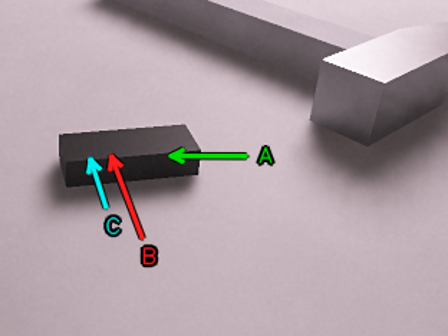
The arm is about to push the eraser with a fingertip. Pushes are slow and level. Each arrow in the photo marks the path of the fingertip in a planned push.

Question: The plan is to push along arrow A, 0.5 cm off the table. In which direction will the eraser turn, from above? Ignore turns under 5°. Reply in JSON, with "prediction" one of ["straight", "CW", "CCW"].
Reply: {"prediction": "straight"}
